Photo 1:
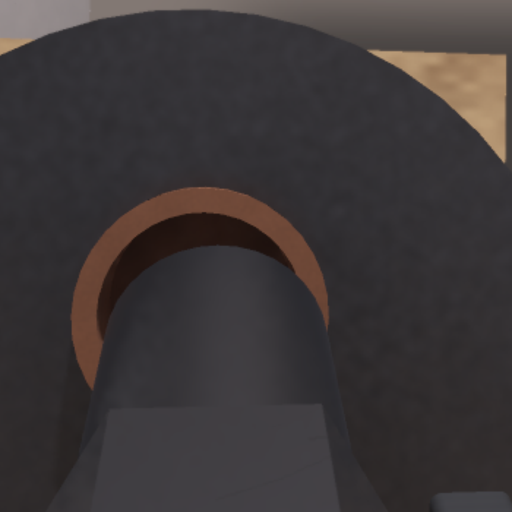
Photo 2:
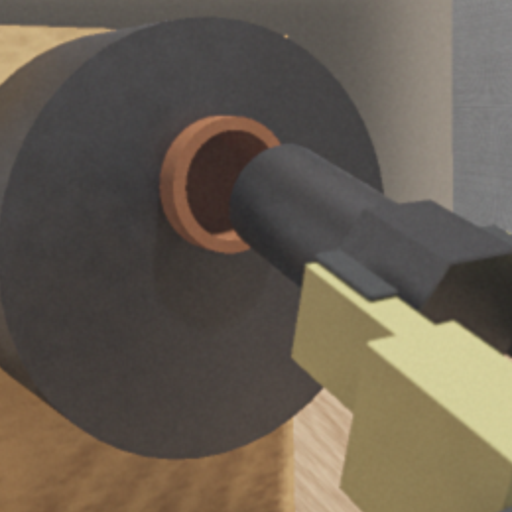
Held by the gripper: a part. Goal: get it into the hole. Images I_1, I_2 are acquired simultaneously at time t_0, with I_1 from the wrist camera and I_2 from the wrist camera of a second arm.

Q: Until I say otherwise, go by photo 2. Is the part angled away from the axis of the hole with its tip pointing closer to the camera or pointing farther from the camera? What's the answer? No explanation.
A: Closer

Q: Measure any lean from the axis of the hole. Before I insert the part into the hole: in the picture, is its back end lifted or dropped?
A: Dropped

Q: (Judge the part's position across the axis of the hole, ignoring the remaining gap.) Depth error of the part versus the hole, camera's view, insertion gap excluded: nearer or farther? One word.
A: farther

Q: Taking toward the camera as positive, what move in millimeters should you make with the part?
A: 2 mm

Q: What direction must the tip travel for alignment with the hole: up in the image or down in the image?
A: Up

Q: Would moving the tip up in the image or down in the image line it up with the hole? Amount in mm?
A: Up, 2 mm

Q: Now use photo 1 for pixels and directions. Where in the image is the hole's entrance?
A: (201, 316)

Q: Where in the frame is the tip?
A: (216, 350)

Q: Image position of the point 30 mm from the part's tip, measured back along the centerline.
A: (216, 485)

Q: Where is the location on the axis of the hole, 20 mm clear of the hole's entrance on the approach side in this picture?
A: (200, 336)

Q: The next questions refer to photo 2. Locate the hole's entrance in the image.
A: (234, 184)

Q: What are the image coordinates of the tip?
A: (277, 196)

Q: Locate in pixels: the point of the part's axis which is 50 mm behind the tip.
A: (406, 286)

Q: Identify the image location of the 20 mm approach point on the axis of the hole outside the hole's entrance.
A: (276, 190)

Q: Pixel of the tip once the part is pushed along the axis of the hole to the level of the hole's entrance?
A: (241, 191)

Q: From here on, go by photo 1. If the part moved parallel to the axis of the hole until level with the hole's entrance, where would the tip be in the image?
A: (216, 331)
